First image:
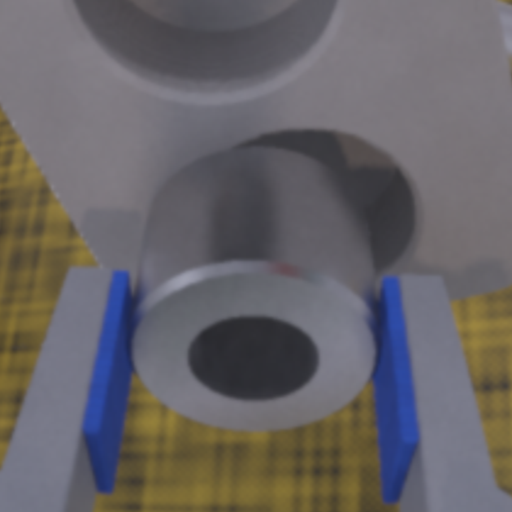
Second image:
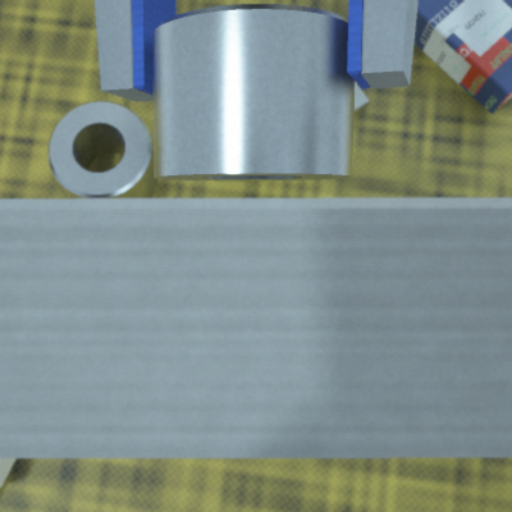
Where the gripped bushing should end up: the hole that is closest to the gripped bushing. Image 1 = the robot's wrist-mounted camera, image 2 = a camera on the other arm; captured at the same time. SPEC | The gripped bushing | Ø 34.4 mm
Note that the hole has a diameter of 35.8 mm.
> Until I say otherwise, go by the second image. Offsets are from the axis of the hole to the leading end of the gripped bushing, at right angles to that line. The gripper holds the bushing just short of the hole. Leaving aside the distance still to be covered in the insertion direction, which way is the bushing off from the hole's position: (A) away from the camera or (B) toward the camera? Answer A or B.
B

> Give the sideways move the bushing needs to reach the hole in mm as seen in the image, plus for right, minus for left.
-6.9 mm

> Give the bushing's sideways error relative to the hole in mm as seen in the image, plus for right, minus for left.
+6.9 mm

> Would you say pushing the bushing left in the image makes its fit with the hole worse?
No
